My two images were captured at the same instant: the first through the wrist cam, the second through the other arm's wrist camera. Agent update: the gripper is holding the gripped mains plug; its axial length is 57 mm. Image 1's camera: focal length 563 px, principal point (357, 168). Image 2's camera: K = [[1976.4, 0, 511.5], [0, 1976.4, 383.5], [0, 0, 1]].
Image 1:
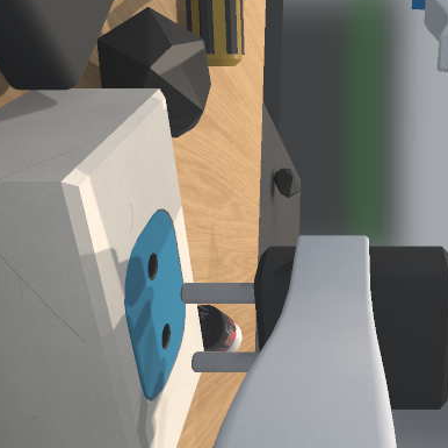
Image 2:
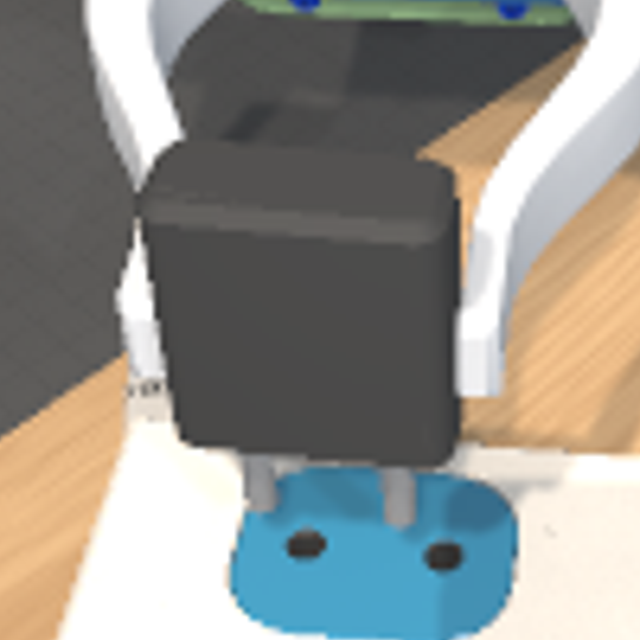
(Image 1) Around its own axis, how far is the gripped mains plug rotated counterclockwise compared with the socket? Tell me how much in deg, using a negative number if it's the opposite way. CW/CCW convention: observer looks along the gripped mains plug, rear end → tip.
-1

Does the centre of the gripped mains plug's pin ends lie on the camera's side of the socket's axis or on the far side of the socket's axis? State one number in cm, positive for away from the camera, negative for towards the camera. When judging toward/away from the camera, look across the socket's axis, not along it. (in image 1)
0.28

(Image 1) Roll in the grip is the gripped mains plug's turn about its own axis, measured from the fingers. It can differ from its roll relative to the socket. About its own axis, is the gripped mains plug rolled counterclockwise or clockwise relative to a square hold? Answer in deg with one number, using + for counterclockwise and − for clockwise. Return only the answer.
-3

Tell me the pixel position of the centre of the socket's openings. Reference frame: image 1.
(159, 302)

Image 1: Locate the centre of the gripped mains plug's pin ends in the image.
(188, 328)

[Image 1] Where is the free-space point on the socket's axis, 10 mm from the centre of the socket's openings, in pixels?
(205, 302)

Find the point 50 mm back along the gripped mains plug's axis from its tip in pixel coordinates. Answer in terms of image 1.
(415, 328)

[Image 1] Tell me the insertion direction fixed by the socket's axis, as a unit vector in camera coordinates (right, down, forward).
[-1.00, 0.00, 0.00]

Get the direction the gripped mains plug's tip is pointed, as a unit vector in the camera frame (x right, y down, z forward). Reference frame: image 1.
[-1.00, 0.00, 0.00]

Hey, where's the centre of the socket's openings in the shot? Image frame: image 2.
(375, 550)

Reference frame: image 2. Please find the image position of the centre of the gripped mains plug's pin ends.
(331, 510)

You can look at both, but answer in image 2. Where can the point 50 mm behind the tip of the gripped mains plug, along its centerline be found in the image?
(301, 228)

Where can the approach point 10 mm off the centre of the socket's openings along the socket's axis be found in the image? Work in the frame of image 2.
(371, 501)

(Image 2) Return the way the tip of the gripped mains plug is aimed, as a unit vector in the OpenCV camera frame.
[0.00, 0.71, 0.71]

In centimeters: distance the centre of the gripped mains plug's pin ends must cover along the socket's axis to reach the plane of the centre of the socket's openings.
0.59 cm

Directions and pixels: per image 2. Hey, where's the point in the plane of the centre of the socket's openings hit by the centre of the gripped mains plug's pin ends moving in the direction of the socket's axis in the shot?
(333, 539)

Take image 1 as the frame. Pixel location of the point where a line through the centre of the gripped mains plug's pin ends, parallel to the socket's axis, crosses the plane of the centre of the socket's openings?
(161, 328)

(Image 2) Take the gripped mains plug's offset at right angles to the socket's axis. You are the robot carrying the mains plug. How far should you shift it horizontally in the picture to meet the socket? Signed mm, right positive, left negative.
+5.5 mm

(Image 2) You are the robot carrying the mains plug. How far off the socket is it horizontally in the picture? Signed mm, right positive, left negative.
-5.5 mm
